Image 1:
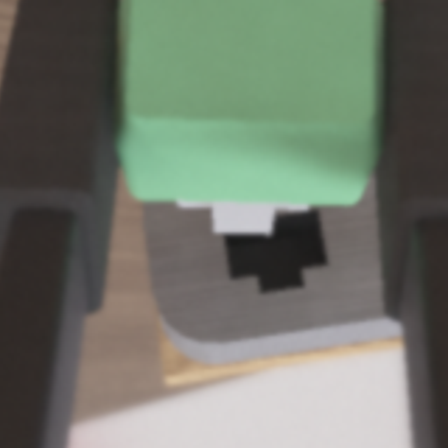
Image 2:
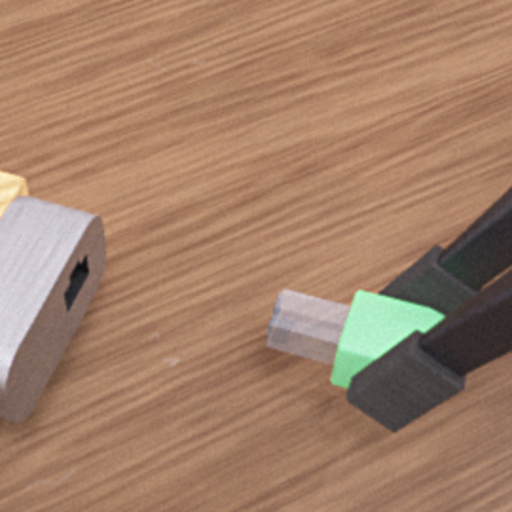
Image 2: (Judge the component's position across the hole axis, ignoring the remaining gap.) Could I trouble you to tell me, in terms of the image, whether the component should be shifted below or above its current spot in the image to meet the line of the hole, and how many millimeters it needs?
Below, 5 mm
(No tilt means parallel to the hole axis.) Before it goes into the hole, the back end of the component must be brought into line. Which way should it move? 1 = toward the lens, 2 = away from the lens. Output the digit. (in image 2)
2
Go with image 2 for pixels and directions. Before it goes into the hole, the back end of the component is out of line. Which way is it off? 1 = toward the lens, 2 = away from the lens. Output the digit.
1
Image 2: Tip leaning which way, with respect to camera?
Away from the camera.
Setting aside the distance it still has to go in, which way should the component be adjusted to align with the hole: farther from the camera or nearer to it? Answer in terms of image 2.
Nearer
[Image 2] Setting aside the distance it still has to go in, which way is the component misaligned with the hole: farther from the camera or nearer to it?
Farther
